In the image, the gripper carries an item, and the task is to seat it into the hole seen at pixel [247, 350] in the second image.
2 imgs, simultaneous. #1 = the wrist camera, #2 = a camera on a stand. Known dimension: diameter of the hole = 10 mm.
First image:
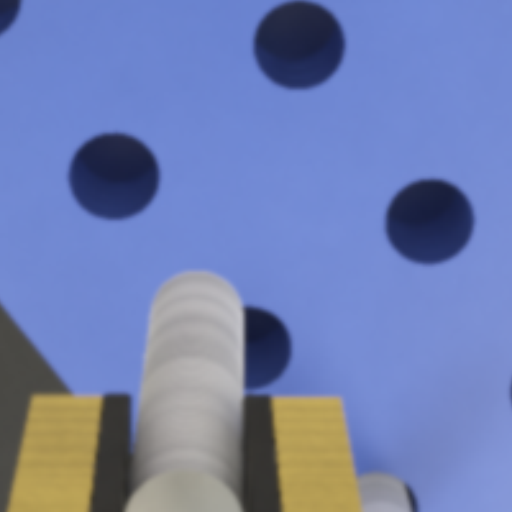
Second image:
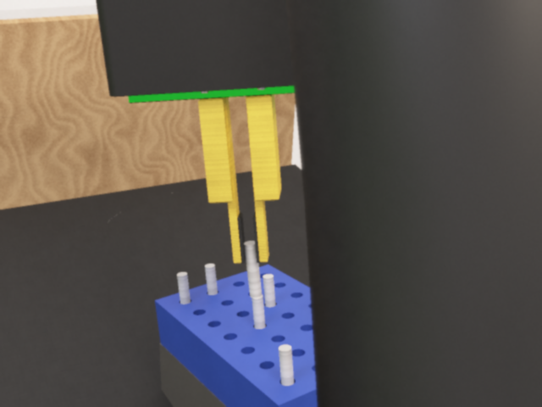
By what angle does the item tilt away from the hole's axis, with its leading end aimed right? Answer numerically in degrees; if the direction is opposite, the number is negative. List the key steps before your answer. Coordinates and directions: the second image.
Leading end at (256, 295)
30 mm back along its center line: (251, 254)
If it were straight, that would be at (252, 254)
The difference has a component of 1.0 px left
At about 1.52 px/mm, that's 1.0 / 1.52 = 0.7 mm
Its rear end leans asin(0.7 / 30) = 1° that way, so its leading end points right
Final answer: 1
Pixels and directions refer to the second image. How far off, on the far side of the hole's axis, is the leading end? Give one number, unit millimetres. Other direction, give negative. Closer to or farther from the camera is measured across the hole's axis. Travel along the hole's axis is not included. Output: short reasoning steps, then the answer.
The second image: leading end at (256, 295), hole at (247, 350)
The first image: leading end at (196, 314), hole at (114, 176)
Let g be the gap along the axis, d the offset away from the second image's camera, and s the offset to the right in the second image
s ≈ 9.0 mm
In the second image it looks 35.4 mm out along the axis: 0.87 g + 0.49 d - 0.01 s = 35.4
In the first image it looks 10.8 mm out along the axis: 0.3 g - 0.91 d - 0.27 s = 10.8
Solving: g = 41.3 mm, d = -0.9 mm
Final answer: -0.9
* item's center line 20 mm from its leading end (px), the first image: (190, 412)
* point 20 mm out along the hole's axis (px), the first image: (105, 237)
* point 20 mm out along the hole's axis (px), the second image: (245, 324)
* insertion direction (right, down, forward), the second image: [0.07, 0.95, 0.31]
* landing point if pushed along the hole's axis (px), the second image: (260, 349)
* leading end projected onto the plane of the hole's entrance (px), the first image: (196, 173)
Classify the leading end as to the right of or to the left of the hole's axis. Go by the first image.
right
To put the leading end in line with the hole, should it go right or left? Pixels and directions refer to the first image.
left
